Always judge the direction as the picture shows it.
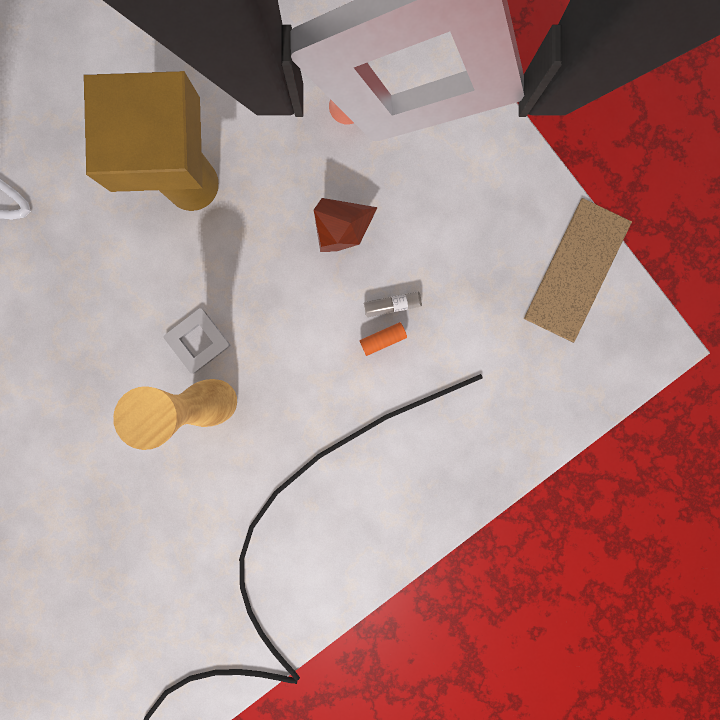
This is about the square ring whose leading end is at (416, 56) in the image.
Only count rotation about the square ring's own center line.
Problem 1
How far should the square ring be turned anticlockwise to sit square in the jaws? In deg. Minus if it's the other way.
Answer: -27
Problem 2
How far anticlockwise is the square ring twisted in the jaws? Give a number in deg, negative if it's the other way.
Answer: 27
